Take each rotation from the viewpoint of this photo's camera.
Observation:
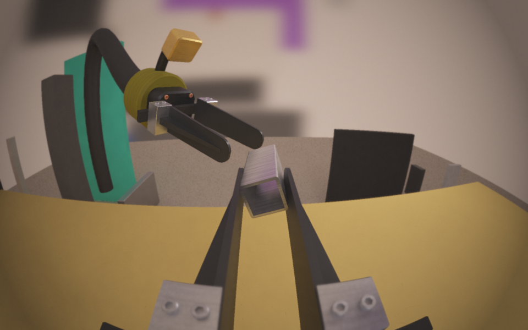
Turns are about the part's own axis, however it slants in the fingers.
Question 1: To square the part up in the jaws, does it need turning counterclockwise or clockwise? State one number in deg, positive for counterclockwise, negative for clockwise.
-18.7

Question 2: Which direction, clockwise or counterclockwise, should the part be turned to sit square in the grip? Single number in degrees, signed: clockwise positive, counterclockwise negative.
18.7
